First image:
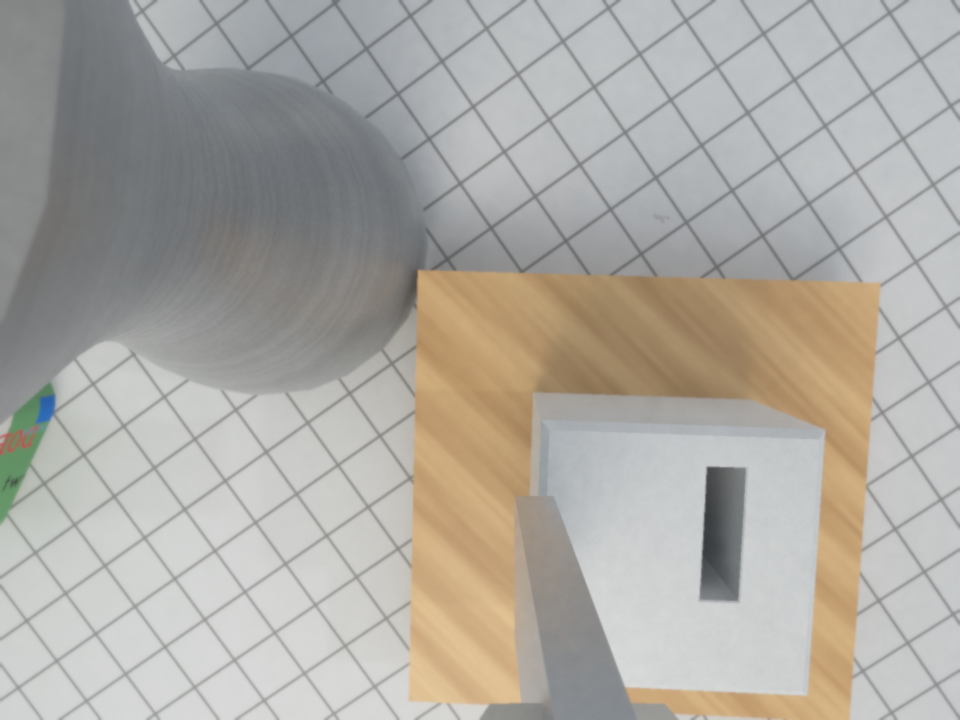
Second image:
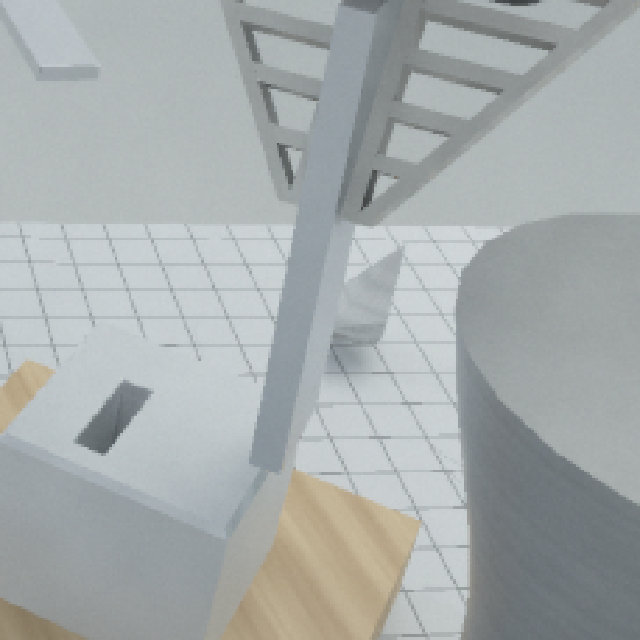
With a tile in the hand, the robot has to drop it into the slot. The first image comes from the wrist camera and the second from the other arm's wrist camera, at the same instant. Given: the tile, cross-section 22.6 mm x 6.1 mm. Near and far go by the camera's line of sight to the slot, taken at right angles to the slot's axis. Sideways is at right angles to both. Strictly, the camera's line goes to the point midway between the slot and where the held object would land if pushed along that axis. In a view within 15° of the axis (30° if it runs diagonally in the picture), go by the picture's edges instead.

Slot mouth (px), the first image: (723, 534)
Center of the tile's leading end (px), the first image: (533, 565)
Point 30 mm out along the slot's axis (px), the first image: (791, 608)
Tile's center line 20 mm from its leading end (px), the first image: (544, 619)
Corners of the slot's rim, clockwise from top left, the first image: (707, 466), (746, 468), (738, 601), (699, 600)
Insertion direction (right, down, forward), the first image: [0.04, -0.08, 1.00]
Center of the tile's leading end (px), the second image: (282, 436)
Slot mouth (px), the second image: (114, 415)
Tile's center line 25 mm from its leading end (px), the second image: (305, 326)
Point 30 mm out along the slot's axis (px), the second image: (137, 289)
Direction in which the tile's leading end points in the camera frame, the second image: [-0.09, 0.87, 0.49]
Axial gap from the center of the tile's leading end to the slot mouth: 8.1 mm
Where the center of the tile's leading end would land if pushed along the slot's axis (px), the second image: (274, 468)
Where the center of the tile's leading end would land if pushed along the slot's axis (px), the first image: (532, 548)

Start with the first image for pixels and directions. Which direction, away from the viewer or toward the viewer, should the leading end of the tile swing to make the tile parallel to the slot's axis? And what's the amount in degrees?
1 degree away

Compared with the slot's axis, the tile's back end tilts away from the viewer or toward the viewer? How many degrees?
1 degree away

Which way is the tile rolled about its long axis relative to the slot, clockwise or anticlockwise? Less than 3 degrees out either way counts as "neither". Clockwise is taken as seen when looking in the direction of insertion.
neither

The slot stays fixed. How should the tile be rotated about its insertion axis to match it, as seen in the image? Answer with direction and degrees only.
clockwise 2 degrees

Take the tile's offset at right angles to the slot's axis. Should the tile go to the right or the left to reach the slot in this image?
The right

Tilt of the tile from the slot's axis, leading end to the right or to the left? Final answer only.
Left

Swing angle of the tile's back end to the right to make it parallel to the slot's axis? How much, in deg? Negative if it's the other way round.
-2

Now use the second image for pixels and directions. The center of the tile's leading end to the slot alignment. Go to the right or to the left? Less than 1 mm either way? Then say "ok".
Left
